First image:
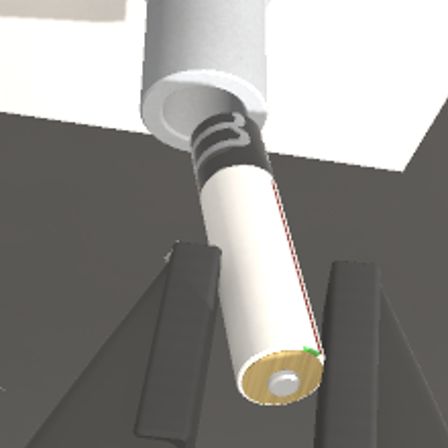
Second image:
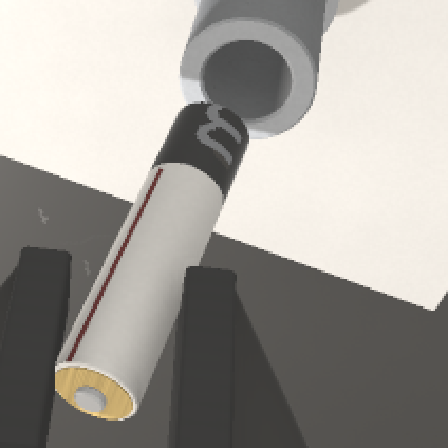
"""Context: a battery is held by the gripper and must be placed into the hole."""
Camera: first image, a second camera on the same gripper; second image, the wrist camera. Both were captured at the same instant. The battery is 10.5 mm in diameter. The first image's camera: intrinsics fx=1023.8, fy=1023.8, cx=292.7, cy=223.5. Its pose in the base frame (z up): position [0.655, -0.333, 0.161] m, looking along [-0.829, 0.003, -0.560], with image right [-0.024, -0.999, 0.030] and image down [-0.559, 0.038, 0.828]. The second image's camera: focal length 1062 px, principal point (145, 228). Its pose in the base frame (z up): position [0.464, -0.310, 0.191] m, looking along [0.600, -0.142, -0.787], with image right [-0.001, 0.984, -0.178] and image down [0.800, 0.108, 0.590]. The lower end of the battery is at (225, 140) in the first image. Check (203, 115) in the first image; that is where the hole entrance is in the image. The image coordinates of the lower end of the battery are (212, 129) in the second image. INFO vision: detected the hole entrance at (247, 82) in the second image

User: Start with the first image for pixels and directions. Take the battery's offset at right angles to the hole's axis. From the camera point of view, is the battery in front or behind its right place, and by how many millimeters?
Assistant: In front, 3.8 mm
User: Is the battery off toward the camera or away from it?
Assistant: toward
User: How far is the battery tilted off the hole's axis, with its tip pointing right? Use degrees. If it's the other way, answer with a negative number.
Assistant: -9
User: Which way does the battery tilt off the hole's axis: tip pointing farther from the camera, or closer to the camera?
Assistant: Farther
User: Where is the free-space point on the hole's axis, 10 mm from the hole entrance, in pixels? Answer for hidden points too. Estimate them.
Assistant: (202, 168)
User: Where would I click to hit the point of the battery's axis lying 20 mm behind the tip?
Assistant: (248, 234)
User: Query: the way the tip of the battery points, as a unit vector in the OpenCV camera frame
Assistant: [-0.19, -0.67, 0.72]
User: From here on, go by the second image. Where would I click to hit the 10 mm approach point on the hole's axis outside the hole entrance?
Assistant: (239, 118)
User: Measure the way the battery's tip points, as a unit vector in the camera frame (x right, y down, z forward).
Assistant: [0.34, -0.72, 0.61]
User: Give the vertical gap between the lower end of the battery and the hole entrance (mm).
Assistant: 7.8
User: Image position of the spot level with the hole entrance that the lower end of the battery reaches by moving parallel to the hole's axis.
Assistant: (220, 101)
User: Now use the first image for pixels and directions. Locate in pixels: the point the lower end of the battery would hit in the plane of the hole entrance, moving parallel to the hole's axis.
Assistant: (226, 99)
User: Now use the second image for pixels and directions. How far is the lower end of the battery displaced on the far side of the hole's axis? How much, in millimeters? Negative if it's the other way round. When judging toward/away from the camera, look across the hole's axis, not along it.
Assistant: 3.9
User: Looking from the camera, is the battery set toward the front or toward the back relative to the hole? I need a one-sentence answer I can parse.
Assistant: It is set toward the back.
